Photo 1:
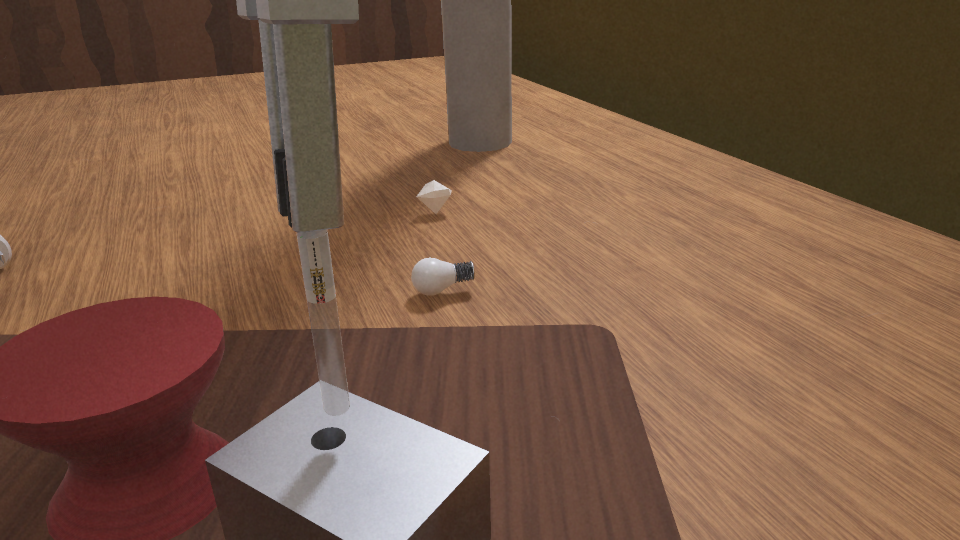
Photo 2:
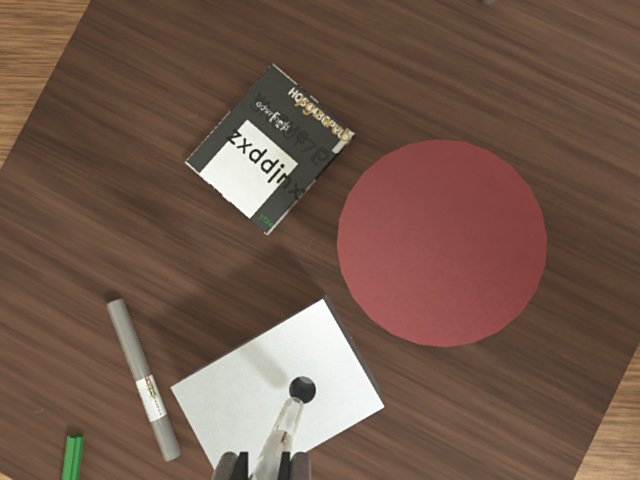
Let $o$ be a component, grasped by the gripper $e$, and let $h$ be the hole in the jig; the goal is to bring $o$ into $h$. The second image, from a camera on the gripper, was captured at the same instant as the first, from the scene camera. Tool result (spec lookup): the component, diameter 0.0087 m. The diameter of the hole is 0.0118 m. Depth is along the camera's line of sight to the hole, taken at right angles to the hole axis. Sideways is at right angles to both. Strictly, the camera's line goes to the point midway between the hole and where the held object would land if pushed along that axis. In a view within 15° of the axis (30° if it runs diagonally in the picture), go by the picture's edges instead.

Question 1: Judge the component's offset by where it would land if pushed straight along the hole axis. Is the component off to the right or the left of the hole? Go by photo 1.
It's off to the right.

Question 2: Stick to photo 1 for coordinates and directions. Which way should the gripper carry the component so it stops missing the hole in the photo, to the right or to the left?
It should carry it to the left.

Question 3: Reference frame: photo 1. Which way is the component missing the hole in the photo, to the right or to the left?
It's missing it to the right.

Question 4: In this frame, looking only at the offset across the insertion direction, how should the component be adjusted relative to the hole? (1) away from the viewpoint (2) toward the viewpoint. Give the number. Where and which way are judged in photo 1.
1

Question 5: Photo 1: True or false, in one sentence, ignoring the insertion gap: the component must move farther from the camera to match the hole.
True, it must move farther from the camera.
